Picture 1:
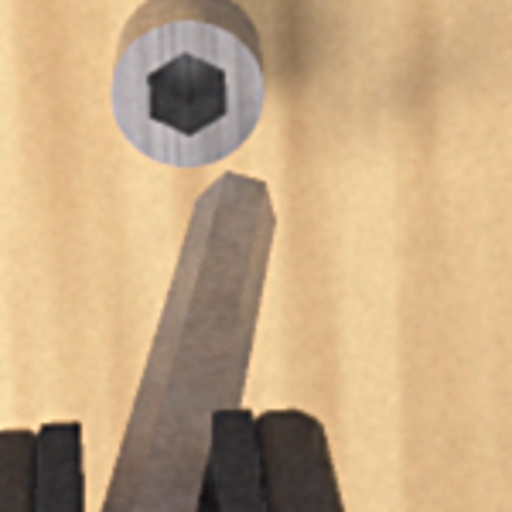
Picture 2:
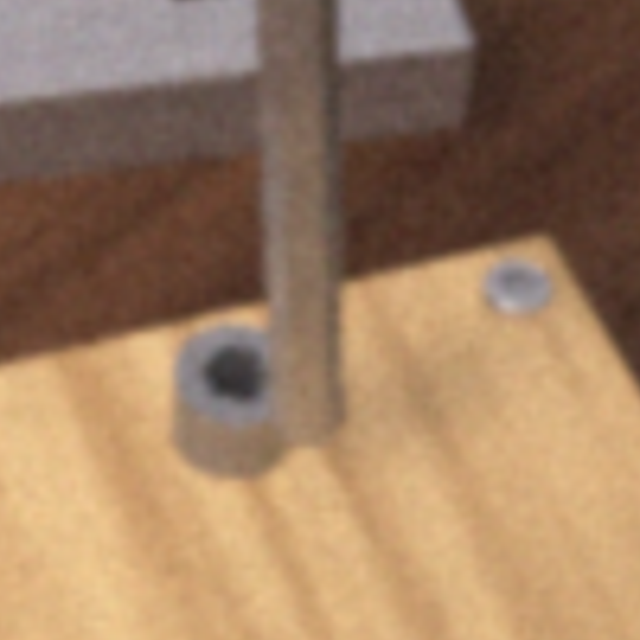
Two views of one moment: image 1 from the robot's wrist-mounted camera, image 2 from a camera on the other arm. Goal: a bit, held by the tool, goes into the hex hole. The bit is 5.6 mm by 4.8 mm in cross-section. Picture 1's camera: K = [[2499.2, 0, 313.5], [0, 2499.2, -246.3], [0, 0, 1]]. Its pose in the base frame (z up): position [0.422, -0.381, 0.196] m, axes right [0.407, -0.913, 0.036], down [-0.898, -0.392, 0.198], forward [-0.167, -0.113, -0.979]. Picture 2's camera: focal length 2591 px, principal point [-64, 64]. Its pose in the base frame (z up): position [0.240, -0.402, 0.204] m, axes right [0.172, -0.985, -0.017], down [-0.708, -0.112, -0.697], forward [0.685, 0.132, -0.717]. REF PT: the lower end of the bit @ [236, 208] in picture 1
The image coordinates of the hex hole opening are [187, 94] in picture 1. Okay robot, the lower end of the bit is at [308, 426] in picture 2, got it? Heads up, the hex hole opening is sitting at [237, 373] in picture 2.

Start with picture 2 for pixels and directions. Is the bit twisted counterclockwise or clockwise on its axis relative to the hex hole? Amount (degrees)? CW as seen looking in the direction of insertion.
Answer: counterclockwise, 12°
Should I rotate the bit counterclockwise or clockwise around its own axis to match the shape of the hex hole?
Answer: clockwise
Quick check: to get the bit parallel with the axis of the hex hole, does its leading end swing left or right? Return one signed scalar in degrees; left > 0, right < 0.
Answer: +6
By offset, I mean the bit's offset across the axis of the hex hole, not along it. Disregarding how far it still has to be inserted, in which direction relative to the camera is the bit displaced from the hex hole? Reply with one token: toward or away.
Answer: toward
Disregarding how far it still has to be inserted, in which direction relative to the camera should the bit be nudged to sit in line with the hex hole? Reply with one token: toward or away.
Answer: away
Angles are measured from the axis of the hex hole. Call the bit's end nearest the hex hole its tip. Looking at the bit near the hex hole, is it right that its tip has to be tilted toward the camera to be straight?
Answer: No
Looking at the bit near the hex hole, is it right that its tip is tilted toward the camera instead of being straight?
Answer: Yes
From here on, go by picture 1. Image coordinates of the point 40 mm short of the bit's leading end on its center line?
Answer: [180, 435]
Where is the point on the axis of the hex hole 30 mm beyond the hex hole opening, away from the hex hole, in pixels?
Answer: [179, 274]
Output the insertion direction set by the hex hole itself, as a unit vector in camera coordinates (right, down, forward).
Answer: [-0.04, -0.20, 0.98]
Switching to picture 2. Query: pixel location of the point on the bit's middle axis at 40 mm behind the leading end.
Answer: [298, 50]
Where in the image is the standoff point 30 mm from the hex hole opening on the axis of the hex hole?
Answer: [264, 121]
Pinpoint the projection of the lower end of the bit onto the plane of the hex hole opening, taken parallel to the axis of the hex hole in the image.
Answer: [307, 438]
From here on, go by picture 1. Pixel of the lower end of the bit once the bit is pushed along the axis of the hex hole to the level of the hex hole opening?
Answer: [236, 199]
